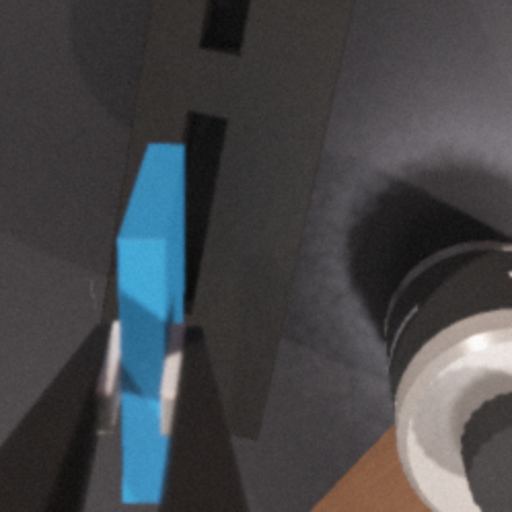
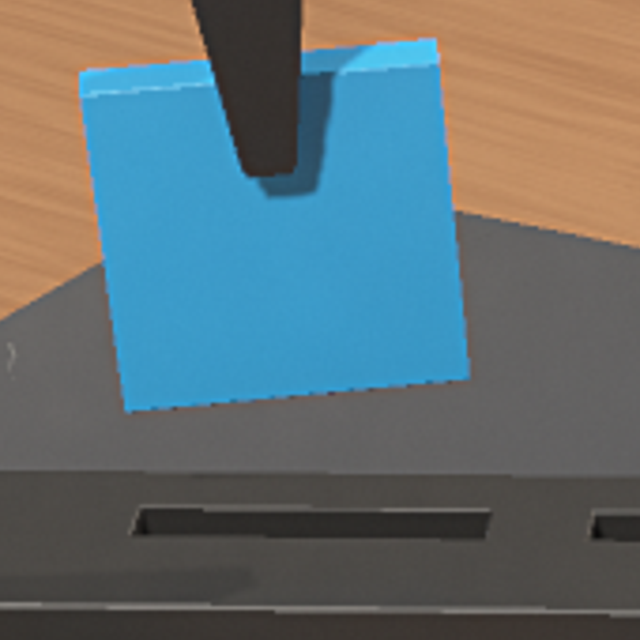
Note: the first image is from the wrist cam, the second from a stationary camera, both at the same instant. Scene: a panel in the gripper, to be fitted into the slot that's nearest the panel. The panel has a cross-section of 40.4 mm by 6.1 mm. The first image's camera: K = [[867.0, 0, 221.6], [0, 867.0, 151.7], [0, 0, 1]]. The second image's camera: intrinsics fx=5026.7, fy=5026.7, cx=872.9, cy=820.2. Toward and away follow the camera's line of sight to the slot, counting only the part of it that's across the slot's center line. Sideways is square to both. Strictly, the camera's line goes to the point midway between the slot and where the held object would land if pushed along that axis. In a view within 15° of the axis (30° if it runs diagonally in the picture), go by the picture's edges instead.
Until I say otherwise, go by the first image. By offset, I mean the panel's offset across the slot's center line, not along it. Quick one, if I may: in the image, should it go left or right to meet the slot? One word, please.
right
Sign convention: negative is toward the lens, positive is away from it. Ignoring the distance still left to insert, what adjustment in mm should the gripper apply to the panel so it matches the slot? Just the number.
-1
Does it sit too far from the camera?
Yes.
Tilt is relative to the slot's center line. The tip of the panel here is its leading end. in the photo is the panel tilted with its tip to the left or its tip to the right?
left
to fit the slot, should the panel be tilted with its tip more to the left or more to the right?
right
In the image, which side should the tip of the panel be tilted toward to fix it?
Right
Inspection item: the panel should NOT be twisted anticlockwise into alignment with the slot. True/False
True
